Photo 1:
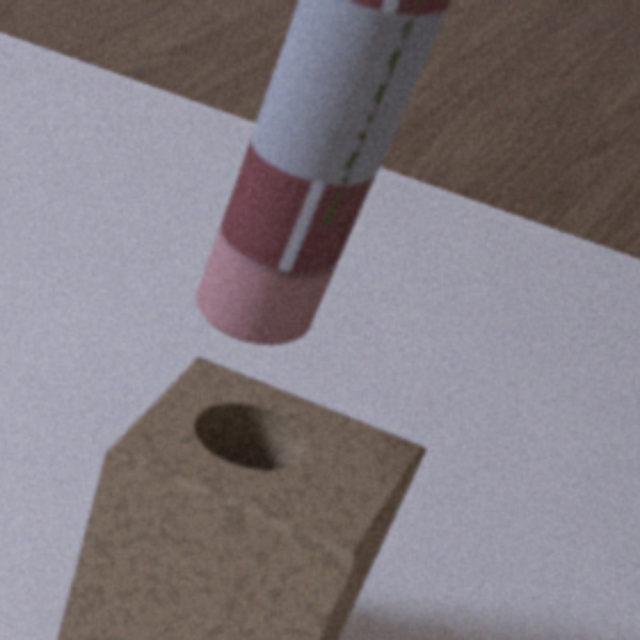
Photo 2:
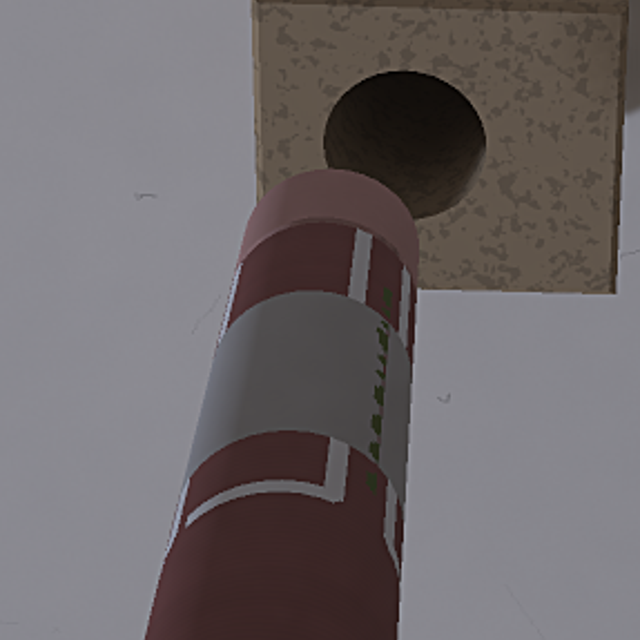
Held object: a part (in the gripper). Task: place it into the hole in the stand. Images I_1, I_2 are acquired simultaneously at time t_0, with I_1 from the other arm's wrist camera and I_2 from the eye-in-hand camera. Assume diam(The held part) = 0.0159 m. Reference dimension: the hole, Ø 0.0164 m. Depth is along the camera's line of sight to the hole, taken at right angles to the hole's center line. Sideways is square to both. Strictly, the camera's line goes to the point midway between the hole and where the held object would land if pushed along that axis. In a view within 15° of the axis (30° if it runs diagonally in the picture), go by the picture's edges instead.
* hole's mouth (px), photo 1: [249, 435]
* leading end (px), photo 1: [250, 316]
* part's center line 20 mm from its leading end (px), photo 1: [303, 181]
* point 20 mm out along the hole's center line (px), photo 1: [291, 316]
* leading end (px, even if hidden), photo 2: [332, 243]
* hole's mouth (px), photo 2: [405, 146]
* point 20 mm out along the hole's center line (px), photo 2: [385, 235]
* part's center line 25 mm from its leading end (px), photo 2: [311, 386]
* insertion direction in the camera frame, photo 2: [-0.01, -0.35, 0.94]
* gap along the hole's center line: 19 mm
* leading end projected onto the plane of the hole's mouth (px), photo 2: [355, 159]
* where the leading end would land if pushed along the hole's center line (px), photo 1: [214, 427]
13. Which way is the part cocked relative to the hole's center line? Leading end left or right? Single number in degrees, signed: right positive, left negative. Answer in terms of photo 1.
-3
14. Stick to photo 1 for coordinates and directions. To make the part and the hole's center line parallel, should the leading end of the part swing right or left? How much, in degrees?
right, 3 degrees
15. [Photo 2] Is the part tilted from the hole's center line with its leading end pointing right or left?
left
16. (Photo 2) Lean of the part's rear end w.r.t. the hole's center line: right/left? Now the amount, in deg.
right, 3 degrees
